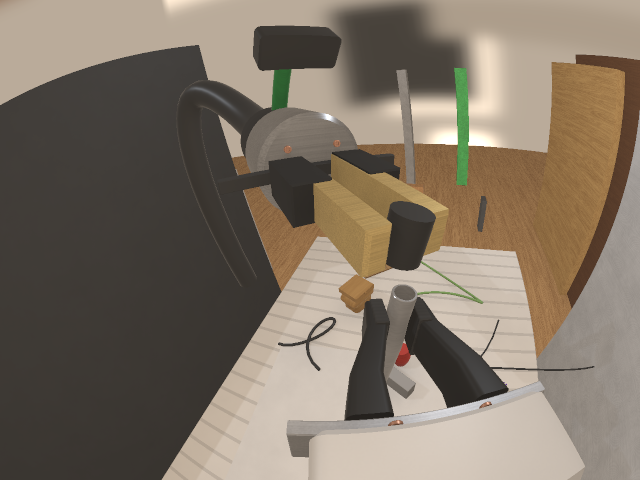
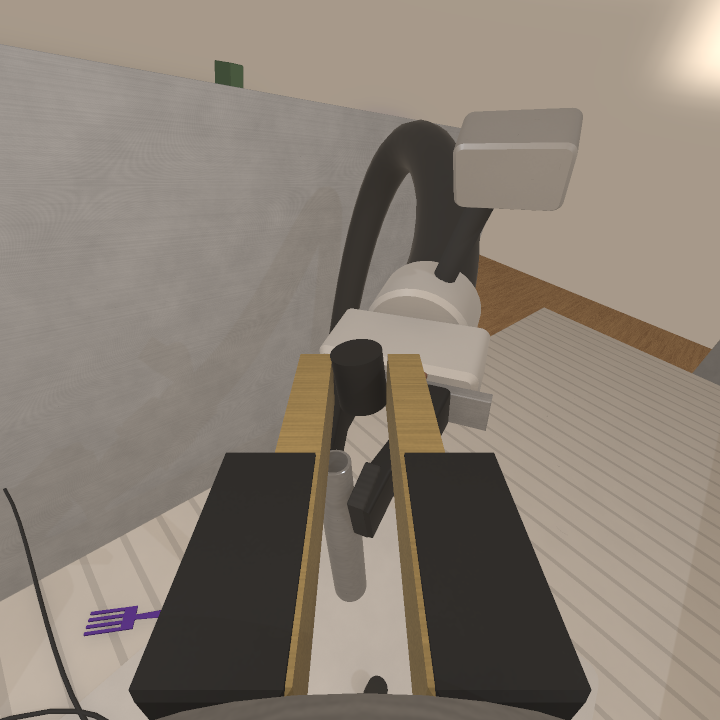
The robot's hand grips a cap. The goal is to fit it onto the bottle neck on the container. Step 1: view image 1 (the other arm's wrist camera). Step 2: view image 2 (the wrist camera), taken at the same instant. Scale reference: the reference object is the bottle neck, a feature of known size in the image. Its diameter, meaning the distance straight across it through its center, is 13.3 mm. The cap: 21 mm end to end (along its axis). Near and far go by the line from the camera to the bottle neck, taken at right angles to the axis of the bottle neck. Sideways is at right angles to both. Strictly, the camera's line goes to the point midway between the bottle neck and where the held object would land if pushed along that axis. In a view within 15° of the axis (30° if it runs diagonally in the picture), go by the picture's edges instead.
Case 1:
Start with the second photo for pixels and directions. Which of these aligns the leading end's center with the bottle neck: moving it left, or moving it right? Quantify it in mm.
left, 13.3 mm

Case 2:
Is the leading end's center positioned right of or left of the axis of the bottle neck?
right

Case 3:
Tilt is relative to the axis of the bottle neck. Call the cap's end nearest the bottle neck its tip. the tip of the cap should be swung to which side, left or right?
left

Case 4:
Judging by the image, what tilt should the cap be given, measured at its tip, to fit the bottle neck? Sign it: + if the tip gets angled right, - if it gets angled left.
-4°

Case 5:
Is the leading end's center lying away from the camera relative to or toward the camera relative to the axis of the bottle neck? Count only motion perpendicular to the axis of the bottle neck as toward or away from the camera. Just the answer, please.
away

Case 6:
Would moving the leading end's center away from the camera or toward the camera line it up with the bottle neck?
toward
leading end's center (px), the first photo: (399, 257)
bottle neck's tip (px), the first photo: (404, 292)
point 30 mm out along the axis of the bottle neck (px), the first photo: (419, 240)
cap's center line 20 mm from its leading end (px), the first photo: (412, 212)
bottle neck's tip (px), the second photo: (334, 461)
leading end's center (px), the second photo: (363, 400)
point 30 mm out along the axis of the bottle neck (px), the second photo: (326, 401)
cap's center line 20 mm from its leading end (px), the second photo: (356, 353)
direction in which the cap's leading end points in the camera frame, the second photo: [0.13, 0.85, 0.52]
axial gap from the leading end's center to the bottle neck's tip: 26.9 mm
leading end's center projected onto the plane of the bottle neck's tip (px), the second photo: (367, 453)
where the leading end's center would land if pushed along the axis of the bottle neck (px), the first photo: (387, 305)
